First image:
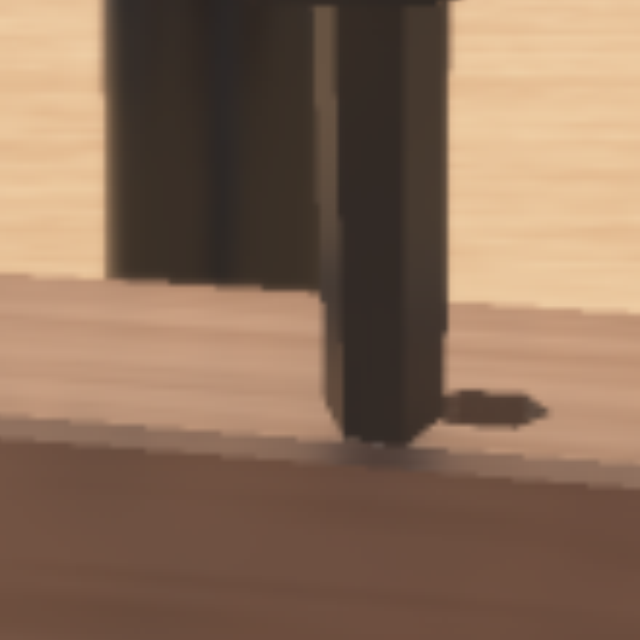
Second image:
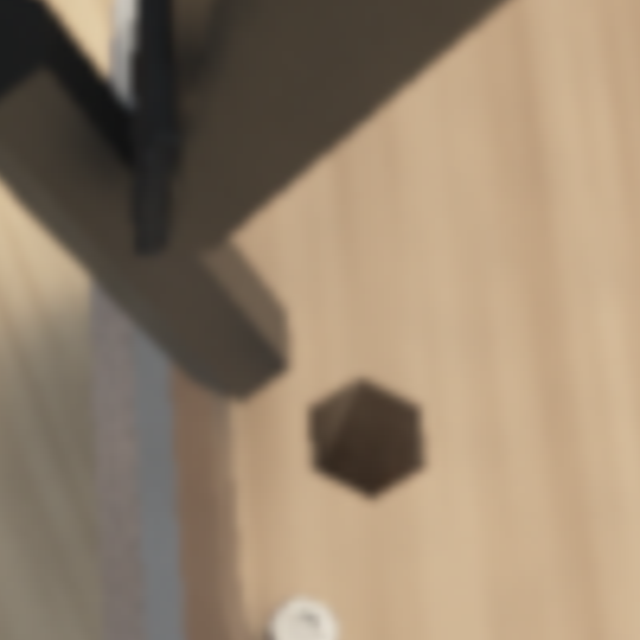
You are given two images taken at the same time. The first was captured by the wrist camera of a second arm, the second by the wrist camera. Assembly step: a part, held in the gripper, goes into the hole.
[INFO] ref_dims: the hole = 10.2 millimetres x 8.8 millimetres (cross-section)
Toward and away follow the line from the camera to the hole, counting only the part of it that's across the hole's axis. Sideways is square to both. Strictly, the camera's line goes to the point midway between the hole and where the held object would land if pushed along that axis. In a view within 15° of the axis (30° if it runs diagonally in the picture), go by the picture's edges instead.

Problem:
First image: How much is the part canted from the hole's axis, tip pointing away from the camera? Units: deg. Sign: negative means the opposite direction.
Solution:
21.7
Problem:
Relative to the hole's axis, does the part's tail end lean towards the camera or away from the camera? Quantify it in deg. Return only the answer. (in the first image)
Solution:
towards, 21.7°
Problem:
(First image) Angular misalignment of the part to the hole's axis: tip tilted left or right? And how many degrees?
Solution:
right, 1.1°
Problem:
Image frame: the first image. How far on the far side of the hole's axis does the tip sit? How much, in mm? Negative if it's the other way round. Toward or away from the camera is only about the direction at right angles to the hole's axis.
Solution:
-8.6
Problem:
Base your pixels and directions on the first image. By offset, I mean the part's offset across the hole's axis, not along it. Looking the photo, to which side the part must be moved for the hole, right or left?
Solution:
Right
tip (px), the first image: (384, 408)
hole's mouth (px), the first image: (486, 408)
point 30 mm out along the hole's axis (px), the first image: (502, 22)
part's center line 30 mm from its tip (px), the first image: (381, 61)
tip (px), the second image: (239, 347)
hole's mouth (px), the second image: (366, 437)
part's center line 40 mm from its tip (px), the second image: (55, 134)
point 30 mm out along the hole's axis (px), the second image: (438, 275)
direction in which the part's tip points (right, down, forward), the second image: [0.37, 0.30, 0.88]
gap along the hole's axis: 2.6 mm
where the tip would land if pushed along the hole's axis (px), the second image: (236, 360)
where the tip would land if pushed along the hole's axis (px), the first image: (383, 441)
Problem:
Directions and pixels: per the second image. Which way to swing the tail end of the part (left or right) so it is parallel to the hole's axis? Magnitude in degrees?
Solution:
right, 19.4°
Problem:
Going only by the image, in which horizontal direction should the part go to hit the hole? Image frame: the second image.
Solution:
Rightward
